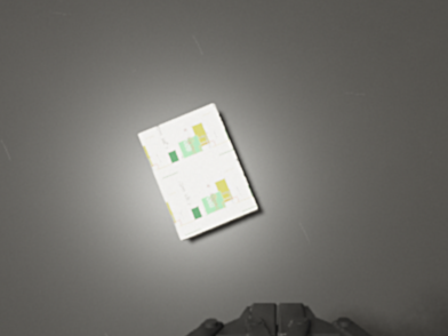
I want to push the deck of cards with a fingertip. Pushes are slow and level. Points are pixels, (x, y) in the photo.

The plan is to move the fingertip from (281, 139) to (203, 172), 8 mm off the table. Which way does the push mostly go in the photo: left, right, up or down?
left

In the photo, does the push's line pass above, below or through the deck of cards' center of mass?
Through it

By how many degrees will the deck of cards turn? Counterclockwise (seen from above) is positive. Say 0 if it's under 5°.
0
